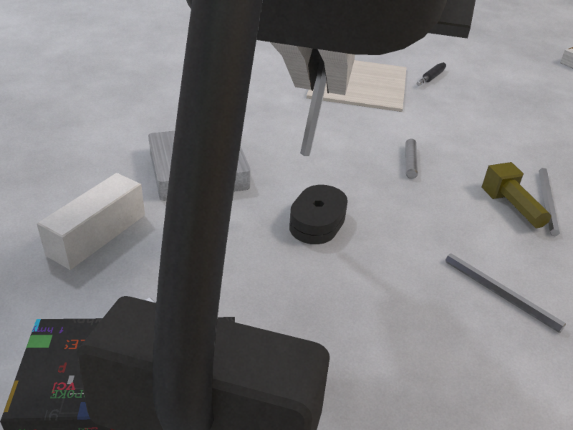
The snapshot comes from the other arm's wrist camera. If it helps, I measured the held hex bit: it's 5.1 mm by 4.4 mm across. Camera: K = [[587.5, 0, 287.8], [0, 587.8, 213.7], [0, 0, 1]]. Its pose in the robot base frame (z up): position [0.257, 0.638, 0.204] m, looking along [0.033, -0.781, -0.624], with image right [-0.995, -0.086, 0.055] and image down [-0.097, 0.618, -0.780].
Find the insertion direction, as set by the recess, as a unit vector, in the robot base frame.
[0.00, 0.00, -1.00]
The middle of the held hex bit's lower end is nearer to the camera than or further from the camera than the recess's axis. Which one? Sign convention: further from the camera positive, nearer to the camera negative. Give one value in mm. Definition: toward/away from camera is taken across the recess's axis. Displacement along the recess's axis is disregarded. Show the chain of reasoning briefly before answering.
Lower end at (305, 153), recess at (318, 203)
Gap along the axis ≈ 30.1 mm
Pushed straight in, it lands at (300, 205)
Its miss has a component of 3.6 px nearer to the camera
Scale that way ≈ 1.24 px/mm
Offset = 3.6 / 1.24 = 2.9 mm
Answer: -2.9
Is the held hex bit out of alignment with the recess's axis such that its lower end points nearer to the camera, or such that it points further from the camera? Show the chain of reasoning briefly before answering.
If it were straight, the held hex bit would be seen about 57° from end-on
It's seen about 52° from end-on
Its rear end leans 57 - 52 = 5° nearer to the camera, so its lower end points further from the camera
Answer: Further
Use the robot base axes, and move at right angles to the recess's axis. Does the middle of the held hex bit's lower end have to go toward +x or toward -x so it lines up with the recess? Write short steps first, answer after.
Move to the right ≈ 8.7 mm, along [-1.00, 0.00, 0.00]
Move further from the camera ≈ 2.9 mm, along [0.00, -1.00, 0.00]
x: 8.7 × -1.0 + 2.9 × 0.0 = -8.7 mm
Answer: -x
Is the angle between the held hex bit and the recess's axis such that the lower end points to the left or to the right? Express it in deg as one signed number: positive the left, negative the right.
6
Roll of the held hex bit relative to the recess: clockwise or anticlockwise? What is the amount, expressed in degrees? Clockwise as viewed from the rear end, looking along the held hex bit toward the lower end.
Hard to tell from this view: somewhere between 4° anticlockwise and 42° anticlockwise. I'd look again from closer, or from another side.
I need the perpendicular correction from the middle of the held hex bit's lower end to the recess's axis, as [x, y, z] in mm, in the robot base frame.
[-8.7, -2.9, 0.0]
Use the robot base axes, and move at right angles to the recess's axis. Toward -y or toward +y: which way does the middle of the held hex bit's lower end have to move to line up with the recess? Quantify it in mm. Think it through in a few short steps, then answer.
Move to the right ≈ 8.7 mm, along [-1.00, 0.00, 0.00]
Move further from the camera ≈ 2.9 mm, along [0.00, -1.00, 0.00]
y: 8.7 × 0.0 + 2.9 × -1.0 = -2.9 mm
Answer: 2.9 mm -y
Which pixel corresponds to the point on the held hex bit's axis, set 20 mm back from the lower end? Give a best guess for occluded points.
(313, 117)
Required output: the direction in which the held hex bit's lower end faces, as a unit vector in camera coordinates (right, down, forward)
[-0.15, 0.71, 0.69]
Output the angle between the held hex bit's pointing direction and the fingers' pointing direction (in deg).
29
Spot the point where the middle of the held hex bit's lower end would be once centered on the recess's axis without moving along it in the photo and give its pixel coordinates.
(324, 151)
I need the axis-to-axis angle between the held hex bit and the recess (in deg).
8
